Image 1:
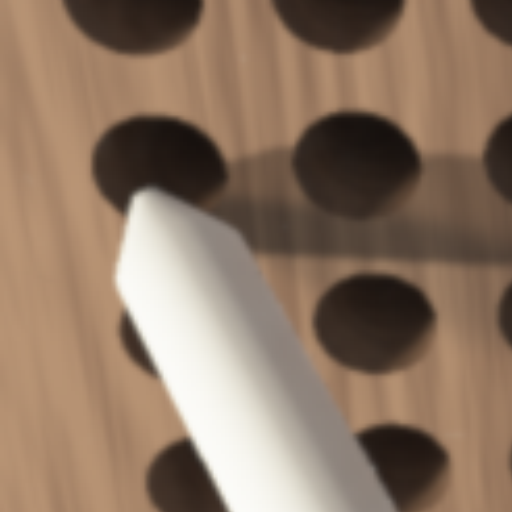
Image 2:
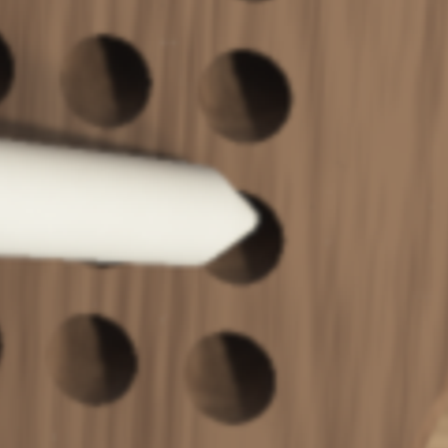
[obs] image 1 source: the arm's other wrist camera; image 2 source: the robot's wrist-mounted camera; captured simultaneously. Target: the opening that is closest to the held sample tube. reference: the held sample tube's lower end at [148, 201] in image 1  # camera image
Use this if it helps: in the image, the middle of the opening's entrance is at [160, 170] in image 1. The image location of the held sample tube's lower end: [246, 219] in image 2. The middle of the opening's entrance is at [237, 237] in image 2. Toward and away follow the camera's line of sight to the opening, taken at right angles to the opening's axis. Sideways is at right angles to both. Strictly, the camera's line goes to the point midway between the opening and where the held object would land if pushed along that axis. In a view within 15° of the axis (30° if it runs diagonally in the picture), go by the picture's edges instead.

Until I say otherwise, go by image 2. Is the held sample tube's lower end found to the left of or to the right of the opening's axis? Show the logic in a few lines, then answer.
Tip at [246, 219], opening at [237, 237]
Gap along the axis ≈ 0.9 mm
Pushed straight in, it lands at [248, 216]
Its miss has a component of 10.8 px right
Scale that way ≈ 8.23 px/mm
Offset = 10.8 / 8.23 = 1.3 mm
Answer: Right
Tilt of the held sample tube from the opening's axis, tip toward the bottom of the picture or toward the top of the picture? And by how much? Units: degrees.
20 deg down
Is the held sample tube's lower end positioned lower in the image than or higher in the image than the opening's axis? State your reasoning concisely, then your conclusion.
Tip at [246, 219], opening at [237, 237]
Gap along the axis ≈ 0.9 mm
Pushed straight in, it lands at [248, 216]
Its miss has a component of 21.8 px toward the top of the picture
Scale that way ≈ 8.28 px/mm
Offset = 21.8 / 8.28 = 2.6 mm
Answer: Higher
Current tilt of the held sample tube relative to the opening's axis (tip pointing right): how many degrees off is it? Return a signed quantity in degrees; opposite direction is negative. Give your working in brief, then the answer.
Tip at [246, 219]
30 mm back along its center line: [74, 203]
If it were straight, that would be at [173, 325]
The difference has a component of 111.8 px left
At about 9.38 px/mm, that's 111.8 / 9.38 = 11.9 mm
Its rear end leans asin(11.9 / 30) = 23° that way, so its tip points right
Answer: 23
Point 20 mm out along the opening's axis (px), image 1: [109, 258]
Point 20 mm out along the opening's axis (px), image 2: [190, 306]
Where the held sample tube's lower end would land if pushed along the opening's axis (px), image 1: [150, 197]
